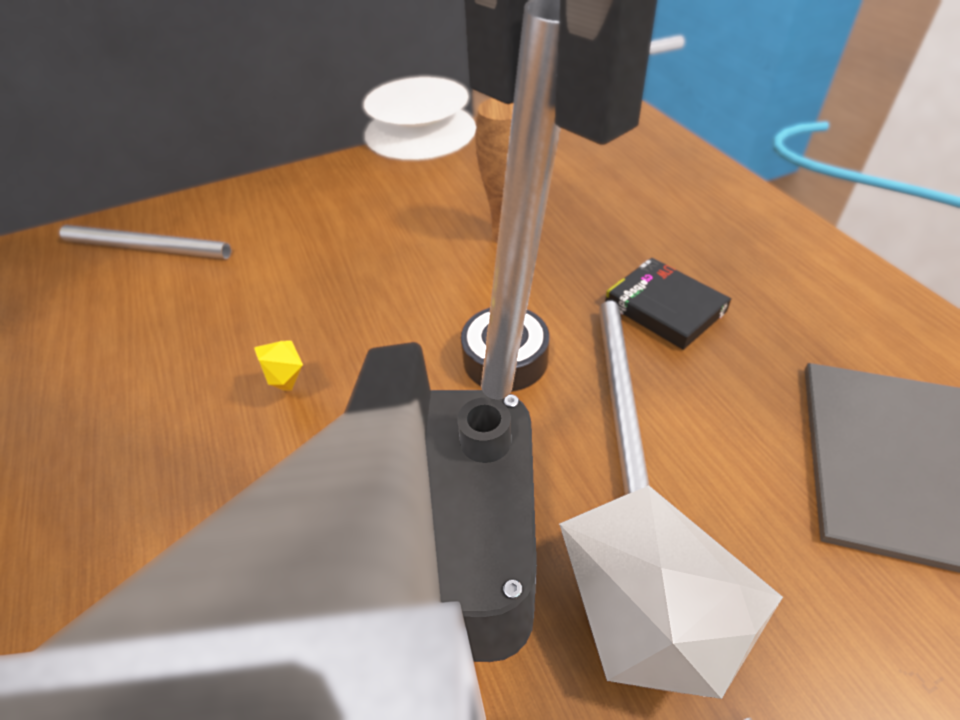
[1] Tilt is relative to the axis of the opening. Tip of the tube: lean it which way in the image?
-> Right
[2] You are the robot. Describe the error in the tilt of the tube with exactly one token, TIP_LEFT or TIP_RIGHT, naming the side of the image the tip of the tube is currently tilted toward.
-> TIP_LEFT
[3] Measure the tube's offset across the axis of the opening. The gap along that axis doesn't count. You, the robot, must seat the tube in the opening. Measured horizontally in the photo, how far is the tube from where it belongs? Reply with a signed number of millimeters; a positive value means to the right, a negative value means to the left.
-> +3.5 mm
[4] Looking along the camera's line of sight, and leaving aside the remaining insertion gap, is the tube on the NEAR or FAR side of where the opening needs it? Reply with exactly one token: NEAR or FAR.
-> FAR
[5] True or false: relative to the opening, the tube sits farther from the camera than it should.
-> True
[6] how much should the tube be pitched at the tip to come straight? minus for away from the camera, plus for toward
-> +5°
